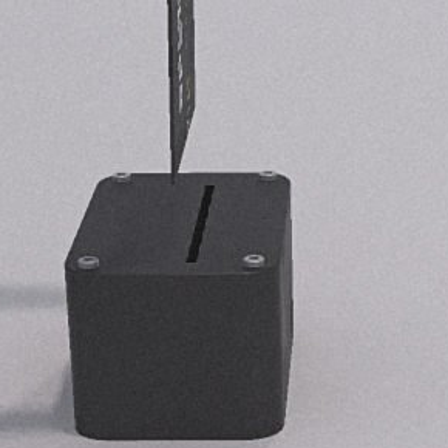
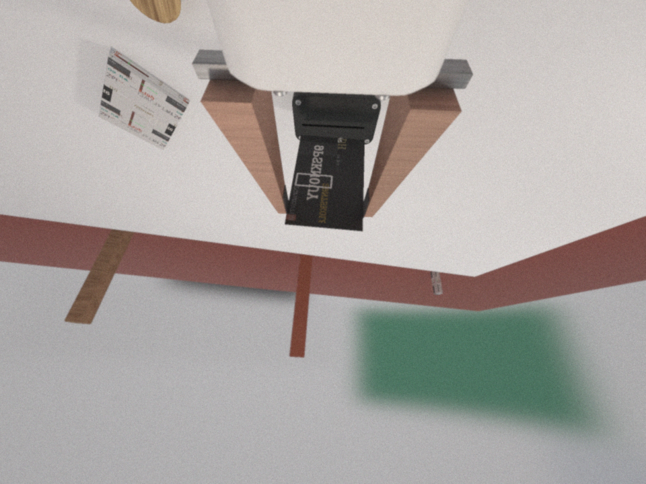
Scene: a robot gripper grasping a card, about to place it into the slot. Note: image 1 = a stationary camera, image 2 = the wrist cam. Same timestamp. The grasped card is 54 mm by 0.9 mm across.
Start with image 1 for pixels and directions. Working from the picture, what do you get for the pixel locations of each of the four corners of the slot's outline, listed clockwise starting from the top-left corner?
(205, 185), (214, 185), (196, 261), (186, 261)
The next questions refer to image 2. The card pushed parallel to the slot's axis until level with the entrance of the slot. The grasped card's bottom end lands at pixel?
(333, 123)
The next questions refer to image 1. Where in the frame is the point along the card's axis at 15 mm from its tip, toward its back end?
(182, 76)
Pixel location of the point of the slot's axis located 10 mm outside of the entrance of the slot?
(199, 177)
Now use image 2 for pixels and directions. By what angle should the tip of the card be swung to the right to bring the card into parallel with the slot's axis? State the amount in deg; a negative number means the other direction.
-2
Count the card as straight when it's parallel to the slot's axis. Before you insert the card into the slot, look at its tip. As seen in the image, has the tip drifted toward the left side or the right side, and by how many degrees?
The right side, 2 degrees
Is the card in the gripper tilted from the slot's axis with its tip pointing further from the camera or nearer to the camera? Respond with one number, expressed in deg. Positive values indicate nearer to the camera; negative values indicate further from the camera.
1
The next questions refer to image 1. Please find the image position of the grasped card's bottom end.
(183, 143)
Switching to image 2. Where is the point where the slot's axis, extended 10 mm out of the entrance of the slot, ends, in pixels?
(332, 134)
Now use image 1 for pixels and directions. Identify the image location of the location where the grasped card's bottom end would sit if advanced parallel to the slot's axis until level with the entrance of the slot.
(187, 221)
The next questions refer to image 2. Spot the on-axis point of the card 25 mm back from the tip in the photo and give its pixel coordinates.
(330, 160)
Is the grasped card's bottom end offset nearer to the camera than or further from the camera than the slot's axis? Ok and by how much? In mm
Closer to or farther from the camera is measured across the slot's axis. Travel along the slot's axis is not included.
3 mm nearer
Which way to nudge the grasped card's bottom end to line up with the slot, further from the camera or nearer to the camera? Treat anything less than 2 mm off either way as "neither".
Further
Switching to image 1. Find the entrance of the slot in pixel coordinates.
(201, 221)
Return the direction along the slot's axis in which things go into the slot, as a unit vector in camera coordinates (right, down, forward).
[0.03, 0.91, 0.41]
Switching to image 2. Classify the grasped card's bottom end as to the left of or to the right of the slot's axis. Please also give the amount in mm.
0 mm
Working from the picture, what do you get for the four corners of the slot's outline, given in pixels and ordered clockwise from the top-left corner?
(302, 123), (364, 127), (363, 129), (302, 125)
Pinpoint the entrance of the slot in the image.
(333, 126)
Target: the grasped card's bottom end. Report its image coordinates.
(332, 137)
